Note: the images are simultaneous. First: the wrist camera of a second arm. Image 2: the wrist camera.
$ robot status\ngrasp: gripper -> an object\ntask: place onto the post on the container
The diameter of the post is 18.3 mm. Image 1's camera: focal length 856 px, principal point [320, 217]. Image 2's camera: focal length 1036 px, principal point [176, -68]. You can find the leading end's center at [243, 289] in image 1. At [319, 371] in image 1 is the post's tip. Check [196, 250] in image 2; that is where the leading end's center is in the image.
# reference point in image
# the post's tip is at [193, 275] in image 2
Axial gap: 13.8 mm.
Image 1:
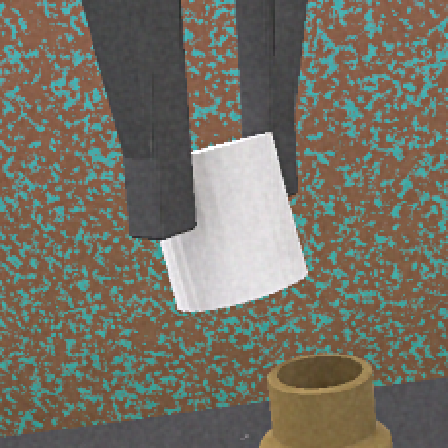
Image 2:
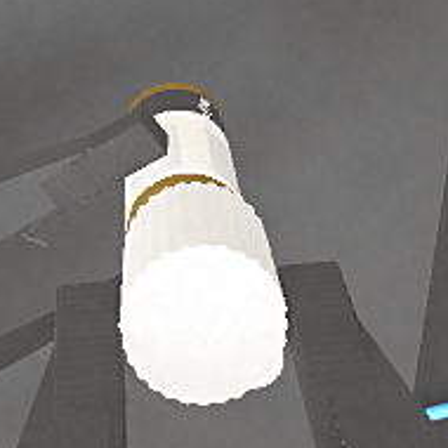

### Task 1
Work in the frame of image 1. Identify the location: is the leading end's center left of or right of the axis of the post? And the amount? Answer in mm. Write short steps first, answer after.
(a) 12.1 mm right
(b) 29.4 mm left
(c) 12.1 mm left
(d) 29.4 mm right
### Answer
Leading end at [243, 289], post at [319, 371]
Gap along the axis ≈ 13.8 mm
Pushed straight on, it lands at [250, 362]
Its miss has a component of 68.5 px left
Scale that way ≈ 5.66 px/mm
Offset = 68.5 / 5.66 = 12.1 mm
=> c
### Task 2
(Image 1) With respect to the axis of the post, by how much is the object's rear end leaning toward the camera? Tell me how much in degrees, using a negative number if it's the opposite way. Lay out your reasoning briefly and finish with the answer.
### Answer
If it were straight, the object would be seen about 75° from end-on
It's seen about 79° from end-on
Its rear end leans 79 - 75 = 4° away from the camera, so its leading end points toward the camera
=> -4
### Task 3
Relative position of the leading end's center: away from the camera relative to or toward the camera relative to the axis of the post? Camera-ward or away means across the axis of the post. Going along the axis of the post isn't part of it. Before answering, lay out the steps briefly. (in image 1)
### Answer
Image 1: leading end at [243, 289], post at [319, 371]
Image 2: leading end at [196, 250], post at [193, 275]
Let g be the gap along the axis, d the offset away from image 1's camera, and s the offset to the right in image 1
s ≈ -12.1 mm
In image 1 it looks 15.5 mm out along the axis: 0.93 g + 0.36 d + 0.02 s = 15.5
In image 2 it looks 1.0 mm across the axis (right is positive): 0.88 d + 0.48 s = 1.0
Solving: g = 13.9 mm, d = 7.7 mm
=> Away
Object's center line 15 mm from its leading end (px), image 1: [221, 208]
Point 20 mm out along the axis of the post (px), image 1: [310, 259]
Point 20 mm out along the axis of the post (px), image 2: [203, 348]
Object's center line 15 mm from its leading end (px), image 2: [200, 291]
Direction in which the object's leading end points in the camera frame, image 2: [-0.02, -0.11, 0.99]
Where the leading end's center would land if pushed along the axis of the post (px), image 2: [189, 205]
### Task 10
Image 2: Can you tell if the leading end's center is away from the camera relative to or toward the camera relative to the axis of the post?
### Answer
Toward
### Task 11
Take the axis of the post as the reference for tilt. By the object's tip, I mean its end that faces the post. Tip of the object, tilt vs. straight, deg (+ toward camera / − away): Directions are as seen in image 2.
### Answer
-10°
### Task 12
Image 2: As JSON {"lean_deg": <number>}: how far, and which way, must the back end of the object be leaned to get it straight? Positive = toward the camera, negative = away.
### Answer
{"lean_deg": -10}
